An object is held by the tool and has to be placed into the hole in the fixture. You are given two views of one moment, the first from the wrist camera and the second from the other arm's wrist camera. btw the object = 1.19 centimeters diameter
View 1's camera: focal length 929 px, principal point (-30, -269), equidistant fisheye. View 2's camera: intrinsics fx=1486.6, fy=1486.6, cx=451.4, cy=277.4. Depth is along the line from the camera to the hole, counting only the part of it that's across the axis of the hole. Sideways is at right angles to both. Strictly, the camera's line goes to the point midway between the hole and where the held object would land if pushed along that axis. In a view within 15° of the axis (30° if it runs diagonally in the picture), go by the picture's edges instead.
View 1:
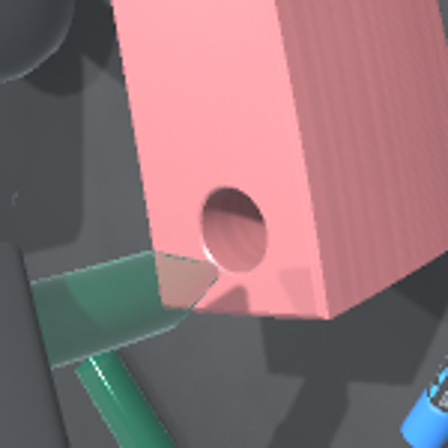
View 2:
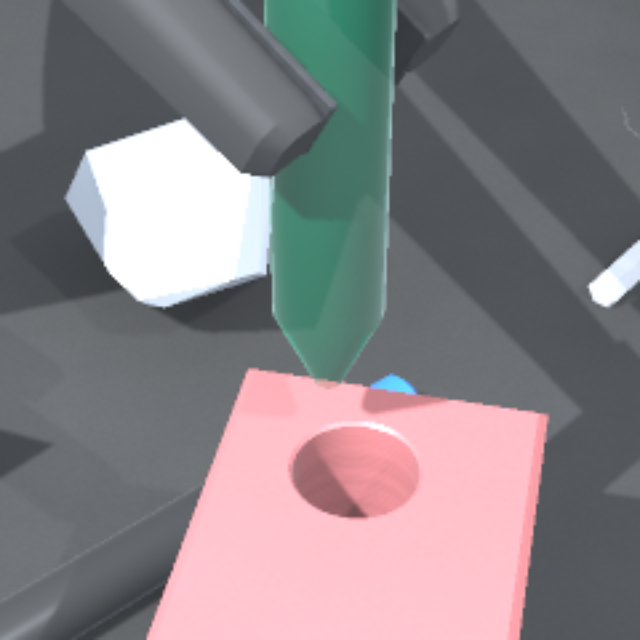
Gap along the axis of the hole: 9.1 mm
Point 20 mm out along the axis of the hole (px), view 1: (132, 266)
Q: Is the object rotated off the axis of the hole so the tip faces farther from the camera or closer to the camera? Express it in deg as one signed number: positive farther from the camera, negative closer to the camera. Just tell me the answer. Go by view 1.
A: 1
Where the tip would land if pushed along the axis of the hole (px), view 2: (326, 438)
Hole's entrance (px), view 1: (231, 231)
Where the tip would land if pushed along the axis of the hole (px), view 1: (254, 254)
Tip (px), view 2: (328, 379)
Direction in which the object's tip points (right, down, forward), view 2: [-0.06, 0.77, 0.64]
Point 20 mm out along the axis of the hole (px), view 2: (363, 332)
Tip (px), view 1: (211, 272)
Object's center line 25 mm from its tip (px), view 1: (73, 316)
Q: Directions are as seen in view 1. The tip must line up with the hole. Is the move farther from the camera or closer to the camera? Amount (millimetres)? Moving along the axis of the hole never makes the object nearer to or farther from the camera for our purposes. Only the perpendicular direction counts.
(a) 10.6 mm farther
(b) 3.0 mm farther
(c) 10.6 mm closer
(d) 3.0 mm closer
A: b
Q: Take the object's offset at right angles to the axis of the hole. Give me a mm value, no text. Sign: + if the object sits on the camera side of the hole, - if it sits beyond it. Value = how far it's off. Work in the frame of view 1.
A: 3.0
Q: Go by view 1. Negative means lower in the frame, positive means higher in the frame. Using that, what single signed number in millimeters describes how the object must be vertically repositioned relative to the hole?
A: +4.8 mm
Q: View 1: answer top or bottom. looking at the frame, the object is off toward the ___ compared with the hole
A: bottom
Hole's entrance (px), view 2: (356, 468)
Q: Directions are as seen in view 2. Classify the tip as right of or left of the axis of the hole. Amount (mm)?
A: Left, 3.5 mm
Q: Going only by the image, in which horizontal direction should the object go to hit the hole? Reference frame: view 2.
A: Rightward
